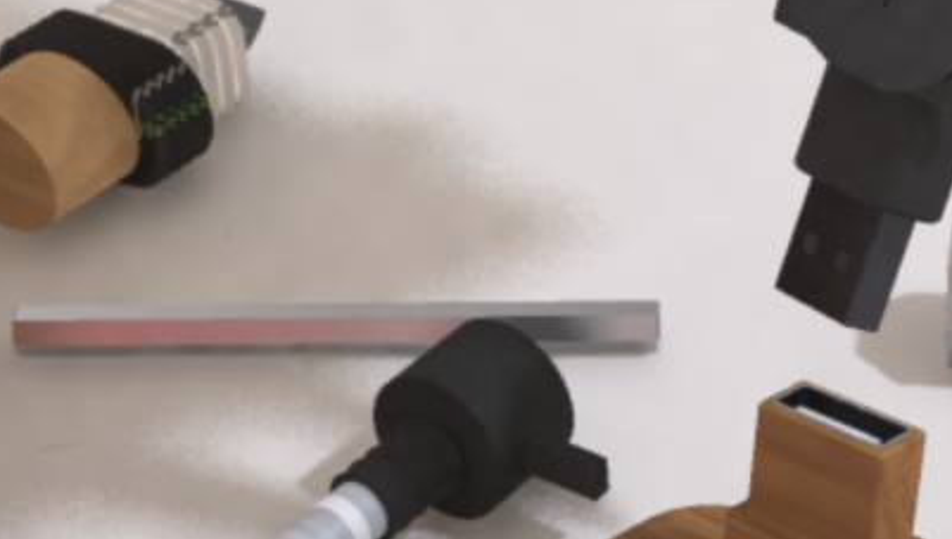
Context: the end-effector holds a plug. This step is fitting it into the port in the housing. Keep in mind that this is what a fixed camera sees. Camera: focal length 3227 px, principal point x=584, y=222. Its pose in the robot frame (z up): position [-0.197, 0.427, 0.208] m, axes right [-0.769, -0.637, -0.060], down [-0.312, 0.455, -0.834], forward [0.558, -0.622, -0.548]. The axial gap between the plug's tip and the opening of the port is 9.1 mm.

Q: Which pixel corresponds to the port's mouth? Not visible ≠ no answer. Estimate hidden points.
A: x=842, y=415
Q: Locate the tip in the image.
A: x=824, y=310
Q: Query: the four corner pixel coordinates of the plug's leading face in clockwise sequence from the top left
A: x=771, y=287, x=805, y=295, x=878, y=334, x=844, y=327
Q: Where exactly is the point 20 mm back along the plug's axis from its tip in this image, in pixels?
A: x=891, y=117
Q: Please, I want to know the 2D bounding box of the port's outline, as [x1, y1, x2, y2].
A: [774, 385, 910, 446]
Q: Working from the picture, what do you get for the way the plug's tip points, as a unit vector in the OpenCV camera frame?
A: [-0.31, 0.94, 0.14]
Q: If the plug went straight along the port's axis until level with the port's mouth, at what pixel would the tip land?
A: x=814, y=393
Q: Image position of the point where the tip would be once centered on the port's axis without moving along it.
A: x=852, y=331
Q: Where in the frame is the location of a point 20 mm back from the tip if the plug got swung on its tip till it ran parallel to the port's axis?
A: x=847, y=121
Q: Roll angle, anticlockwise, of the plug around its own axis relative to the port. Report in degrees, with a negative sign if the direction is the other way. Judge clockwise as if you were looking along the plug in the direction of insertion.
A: -19.4
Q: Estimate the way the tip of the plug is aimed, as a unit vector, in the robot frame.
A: [0.03, 0.54, -0.84]
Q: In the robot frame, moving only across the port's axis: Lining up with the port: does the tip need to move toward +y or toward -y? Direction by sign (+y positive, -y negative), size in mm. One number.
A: +1.7
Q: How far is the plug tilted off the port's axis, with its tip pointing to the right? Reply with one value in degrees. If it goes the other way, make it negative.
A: -12.1
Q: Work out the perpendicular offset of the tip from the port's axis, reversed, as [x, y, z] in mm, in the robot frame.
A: [-4.6, 1.7, 0.4]
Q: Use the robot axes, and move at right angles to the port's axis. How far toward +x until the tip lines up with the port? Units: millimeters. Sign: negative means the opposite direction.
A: -4.6
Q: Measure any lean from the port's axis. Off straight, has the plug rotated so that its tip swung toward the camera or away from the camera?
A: Toward the camera
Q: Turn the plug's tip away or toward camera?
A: away
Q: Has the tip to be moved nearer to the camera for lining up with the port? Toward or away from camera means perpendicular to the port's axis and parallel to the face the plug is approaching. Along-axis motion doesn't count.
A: yes
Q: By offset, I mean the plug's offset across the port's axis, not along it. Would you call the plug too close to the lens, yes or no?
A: No
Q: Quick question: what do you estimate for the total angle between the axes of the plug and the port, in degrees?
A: 20.3 deg
